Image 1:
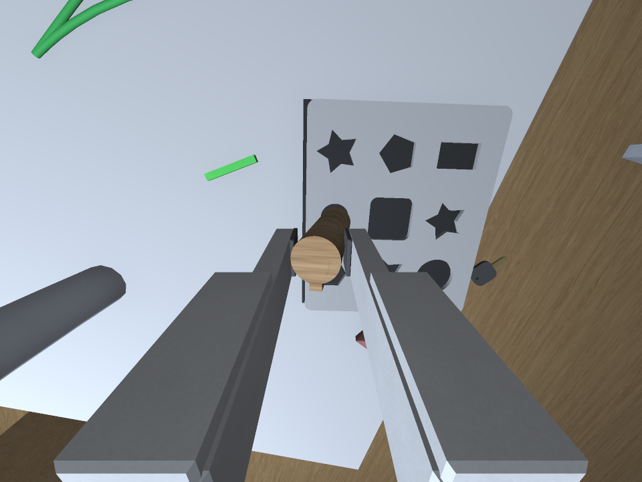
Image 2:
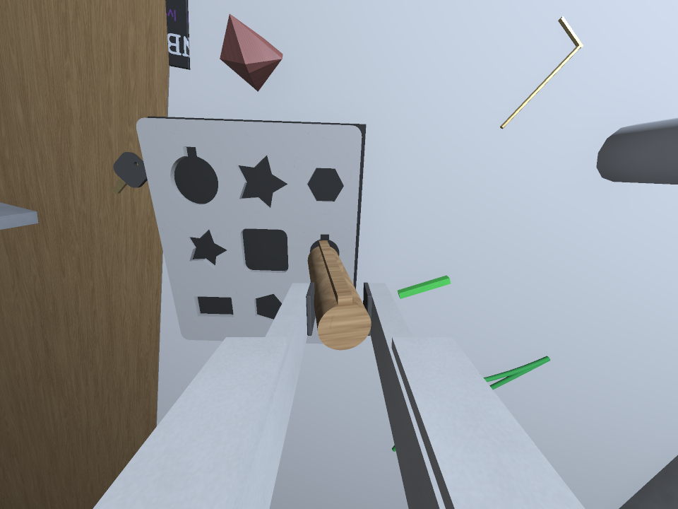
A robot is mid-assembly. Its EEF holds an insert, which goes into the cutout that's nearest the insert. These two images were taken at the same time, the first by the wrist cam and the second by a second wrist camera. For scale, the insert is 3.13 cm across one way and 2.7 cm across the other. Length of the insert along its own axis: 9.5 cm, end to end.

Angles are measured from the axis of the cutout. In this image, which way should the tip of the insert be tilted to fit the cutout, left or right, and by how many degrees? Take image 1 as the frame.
Left, 10.1 degrees
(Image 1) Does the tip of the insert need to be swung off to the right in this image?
No.
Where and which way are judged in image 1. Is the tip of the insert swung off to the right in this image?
Yes.
